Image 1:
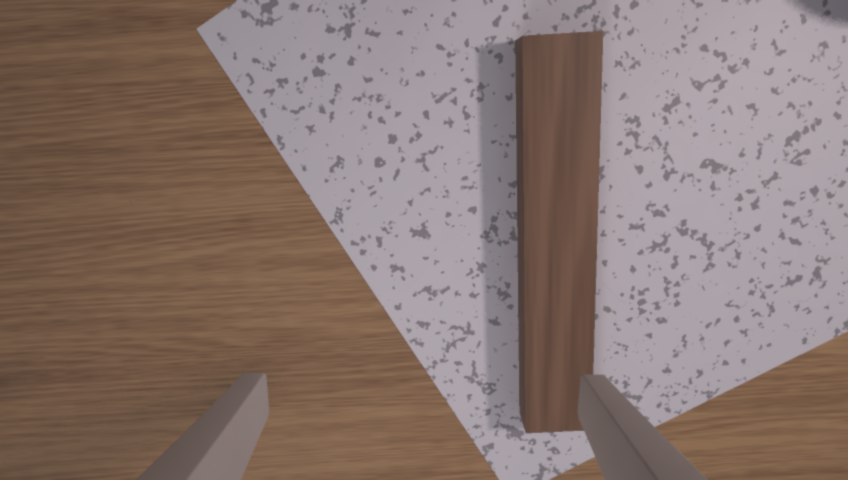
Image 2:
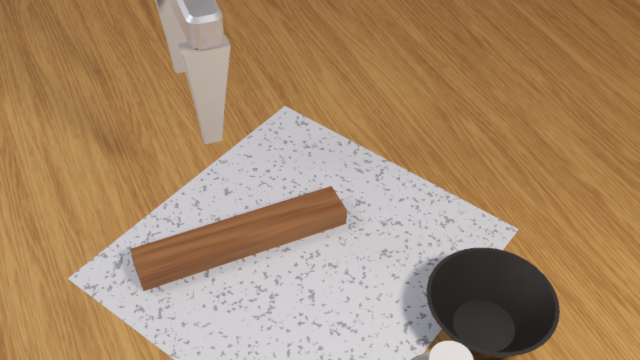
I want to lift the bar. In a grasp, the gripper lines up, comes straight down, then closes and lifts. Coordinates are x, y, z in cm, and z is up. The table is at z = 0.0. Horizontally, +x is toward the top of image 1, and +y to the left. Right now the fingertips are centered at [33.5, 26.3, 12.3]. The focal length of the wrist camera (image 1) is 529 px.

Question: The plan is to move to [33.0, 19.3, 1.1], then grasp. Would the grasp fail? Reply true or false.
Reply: false

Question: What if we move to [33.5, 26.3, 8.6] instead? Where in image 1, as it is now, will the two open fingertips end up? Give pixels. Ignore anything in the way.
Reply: [295, 340] and [551, 341]

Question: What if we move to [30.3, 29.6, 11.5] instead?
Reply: [183, 464] and [467, 465]
